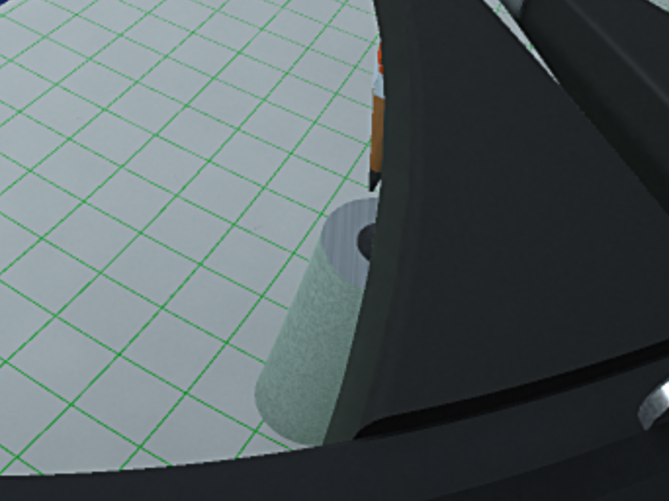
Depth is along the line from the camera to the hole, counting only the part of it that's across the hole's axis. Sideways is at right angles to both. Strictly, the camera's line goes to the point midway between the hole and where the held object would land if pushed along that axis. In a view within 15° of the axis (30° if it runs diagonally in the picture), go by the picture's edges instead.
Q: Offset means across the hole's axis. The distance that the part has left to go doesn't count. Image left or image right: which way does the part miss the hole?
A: Image left
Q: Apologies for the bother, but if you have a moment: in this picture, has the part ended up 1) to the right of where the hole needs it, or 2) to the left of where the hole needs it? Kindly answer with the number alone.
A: 2
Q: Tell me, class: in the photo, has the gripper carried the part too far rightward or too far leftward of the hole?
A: It has carried it too far leftward.
